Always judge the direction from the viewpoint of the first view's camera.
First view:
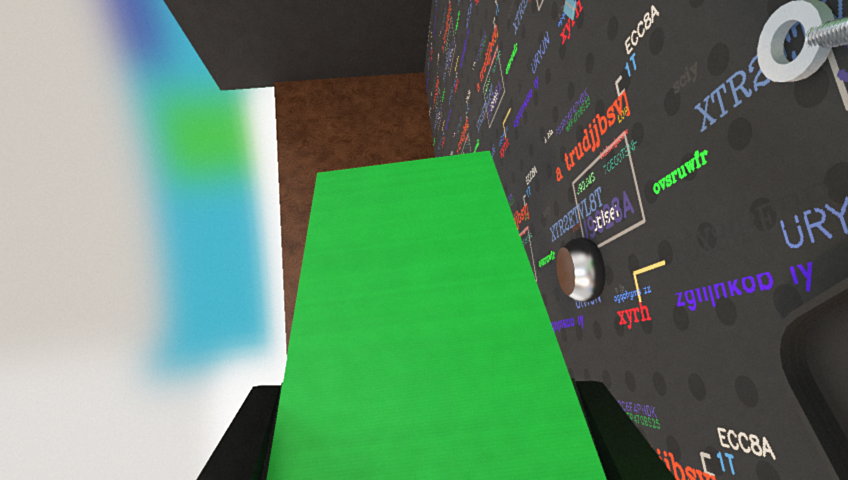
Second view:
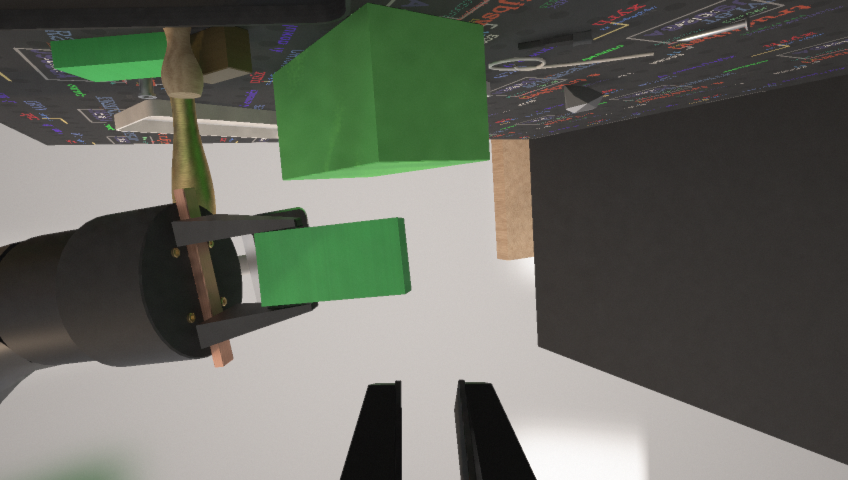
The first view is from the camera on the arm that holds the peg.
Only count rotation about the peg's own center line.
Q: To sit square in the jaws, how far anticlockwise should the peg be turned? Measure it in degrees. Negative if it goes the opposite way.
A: -8
